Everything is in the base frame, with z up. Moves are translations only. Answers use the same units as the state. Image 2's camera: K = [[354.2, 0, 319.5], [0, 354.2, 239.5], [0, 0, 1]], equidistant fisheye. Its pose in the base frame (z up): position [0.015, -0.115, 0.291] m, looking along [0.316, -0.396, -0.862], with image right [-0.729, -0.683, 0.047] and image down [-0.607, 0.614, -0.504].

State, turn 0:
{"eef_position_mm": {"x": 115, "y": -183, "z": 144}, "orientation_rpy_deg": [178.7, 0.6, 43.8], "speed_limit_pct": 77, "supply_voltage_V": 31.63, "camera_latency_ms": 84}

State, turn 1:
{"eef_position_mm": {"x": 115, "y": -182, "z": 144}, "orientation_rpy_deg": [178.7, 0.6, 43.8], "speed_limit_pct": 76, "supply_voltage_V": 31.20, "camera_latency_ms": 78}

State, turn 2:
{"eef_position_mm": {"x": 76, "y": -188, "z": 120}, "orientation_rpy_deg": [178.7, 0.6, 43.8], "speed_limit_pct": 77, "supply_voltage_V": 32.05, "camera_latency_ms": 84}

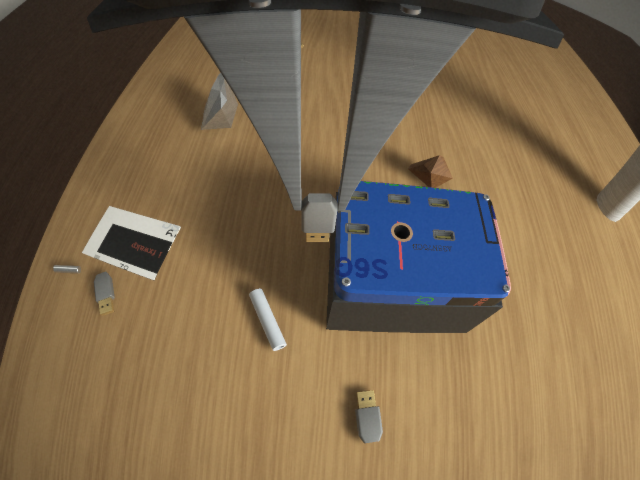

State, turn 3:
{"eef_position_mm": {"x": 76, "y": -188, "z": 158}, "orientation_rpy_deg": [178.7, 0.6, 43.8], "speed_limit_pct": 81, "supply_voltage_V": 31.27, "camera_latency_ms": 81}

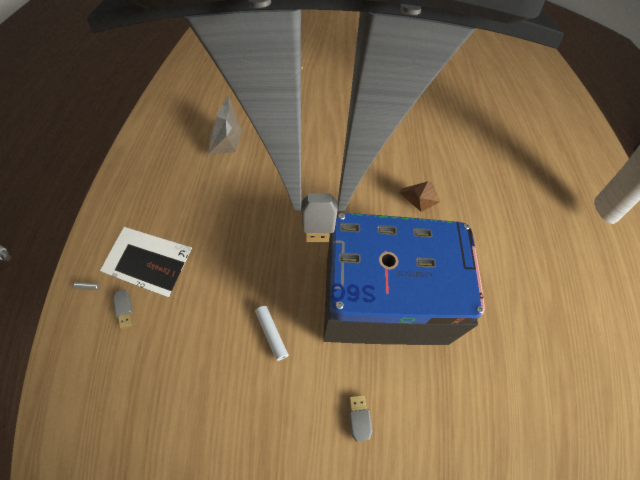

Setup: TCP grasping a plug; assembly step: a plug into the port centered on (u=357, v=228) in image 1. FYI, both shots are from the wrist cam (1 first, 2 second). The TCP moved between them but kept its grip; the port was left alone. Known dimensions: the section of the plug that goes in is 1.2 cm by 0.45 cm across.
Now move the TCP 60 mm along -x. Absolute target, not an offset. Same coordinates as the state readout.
{"x": 16, "y": -188, "z": 158}

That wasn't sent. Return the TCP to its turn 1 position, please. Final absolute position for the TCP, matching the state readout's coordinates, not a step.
{"x": 115, "y": -182, "z": 144}
